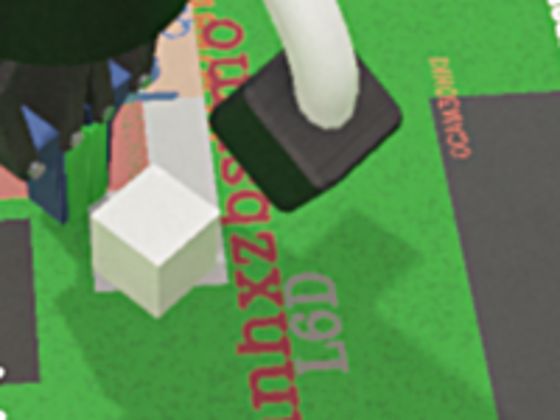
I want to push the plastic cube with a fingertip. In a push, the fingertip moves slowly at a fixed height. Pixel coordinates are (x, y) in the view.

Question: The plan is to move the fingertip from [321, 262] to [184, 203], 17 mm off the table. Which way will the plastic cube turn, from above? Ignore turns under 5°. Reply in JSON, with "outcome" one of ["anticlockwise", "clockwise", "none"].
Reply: {"outcome": "anticlockwise"}
